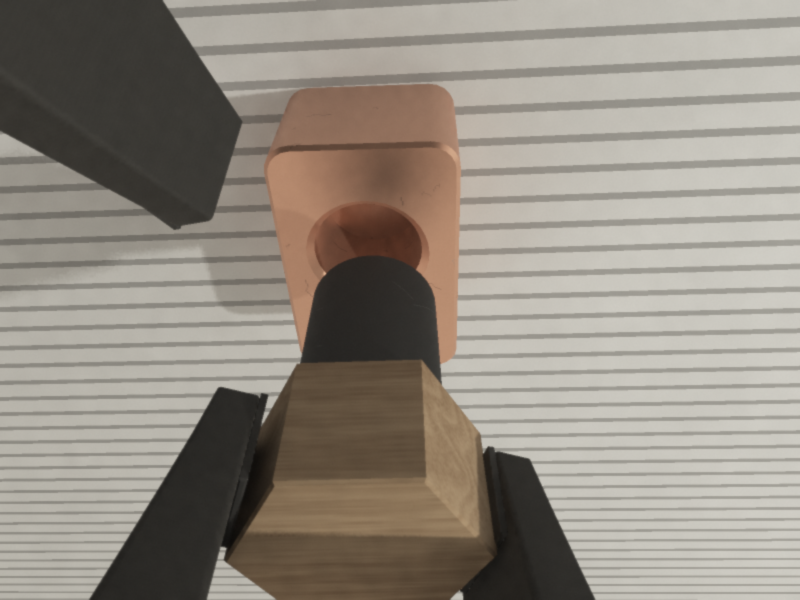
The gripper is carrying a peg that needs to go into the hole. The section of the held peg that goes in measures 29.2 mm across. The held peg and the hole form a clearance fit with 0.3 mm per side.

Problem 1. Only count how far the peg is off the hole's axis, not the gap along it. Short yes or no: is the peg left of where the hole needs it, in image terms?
No

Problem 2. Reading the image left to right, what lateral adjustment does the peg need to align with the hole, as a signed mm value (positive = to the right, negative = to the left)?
-2.9 mm

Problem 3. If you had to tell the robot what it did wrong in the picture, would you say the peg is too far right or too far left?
I'd say it's too far right.

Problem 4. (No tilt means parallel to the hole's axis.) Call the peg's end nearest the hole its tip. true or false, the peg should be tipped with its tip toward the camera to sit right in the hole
true

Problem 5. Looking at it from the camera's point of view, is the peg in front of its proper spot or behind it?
front
